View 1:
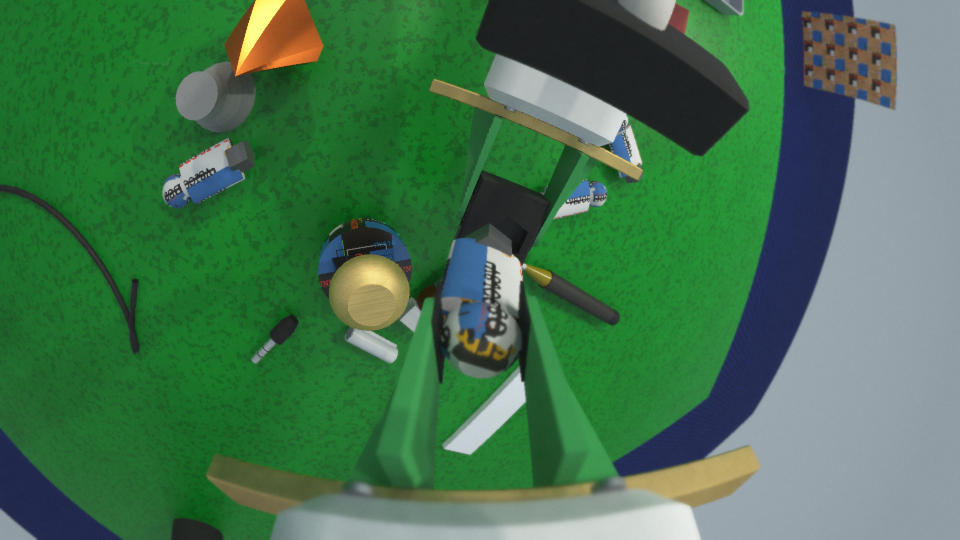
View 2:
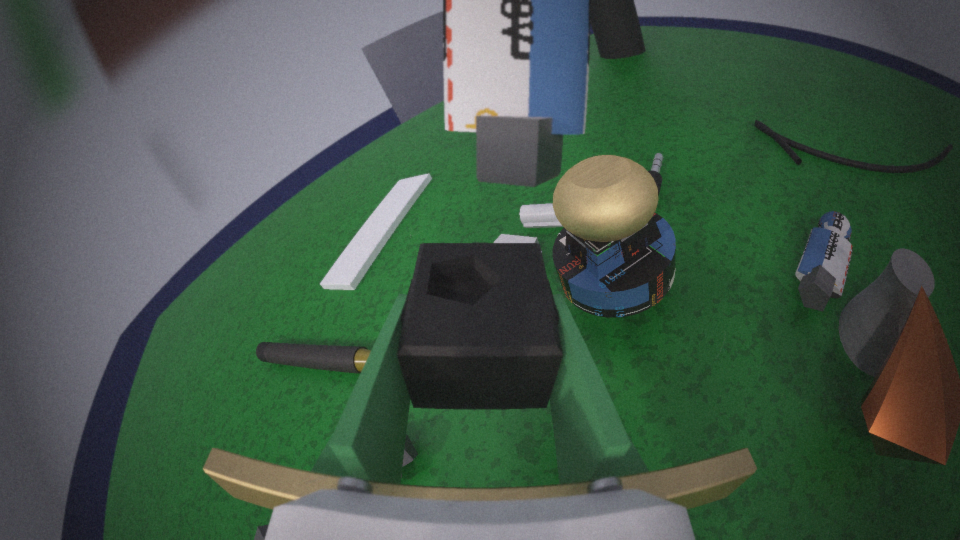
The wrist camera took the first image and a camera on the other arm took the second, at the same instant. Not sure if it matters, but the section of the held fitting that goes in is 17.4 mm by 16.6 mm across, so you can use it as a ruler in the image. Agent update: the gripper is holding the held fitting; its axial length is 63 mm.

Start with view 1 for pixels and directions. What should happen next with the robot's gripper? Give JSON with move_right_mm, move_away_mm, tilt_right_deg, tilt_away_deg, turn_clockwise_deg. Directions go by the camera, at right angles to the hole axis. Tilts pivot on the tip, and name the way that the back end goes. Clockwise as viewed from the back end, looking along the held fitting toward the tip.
{"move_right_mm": 8.6, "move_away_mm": 7.6, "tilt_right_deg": 5, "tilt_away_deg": -8, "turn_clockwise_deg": 0}

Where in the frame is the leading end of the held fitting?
(487, 244)

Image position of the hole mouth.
(507, 237)

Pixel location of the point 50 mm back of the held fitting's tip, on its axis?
(481, 329)

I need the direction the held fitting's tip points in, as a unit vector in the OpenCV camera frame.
[0.05, -0.51, 0.86]

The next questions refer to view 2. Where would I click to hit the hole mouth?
(461, 278)

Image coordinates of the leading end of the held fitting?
(514, 174)

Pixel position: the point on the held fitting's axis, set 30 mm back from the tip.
(517, 20)

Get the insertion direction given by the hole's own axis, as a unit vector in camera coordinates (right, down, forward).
[0.00, 0.77, 0.64]

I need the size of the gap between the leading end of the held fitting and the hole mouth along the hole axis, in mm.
28 mm

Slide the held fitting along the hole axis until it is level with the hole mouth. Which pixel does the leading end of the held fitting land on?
(508, 282)

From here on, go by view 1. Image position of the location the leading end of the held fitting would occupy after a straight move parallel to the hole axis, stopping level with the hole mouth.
(486, 225)

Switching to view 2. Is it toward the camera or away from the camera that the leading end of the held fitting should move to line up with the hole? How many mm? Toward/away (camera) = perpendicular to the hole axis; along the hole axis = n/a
away, 2 mm

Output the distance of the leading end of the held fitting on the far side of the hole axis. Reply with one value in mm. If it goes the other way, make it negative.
-2
